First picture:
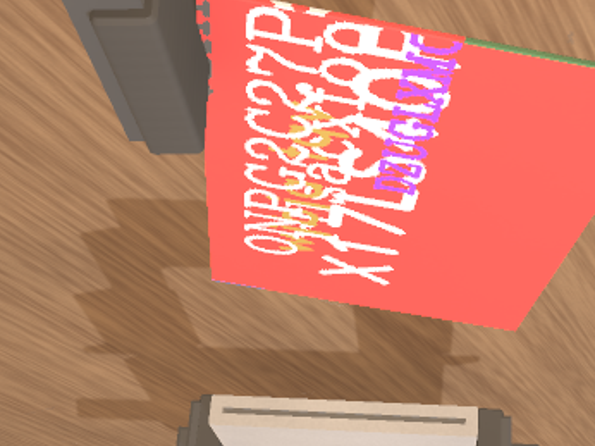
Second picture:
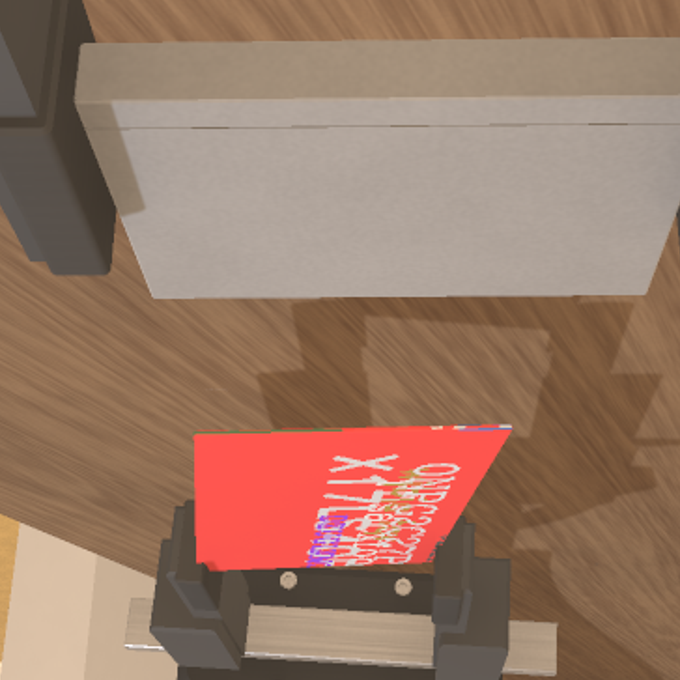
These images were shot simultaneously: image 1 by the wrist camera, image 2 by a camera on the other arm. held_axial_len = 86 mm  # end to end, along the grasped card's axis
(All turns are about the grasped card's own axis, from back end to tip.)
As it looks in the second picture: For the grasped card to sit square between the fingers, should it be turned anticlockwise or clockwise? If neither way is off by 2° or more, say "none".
Clockwise
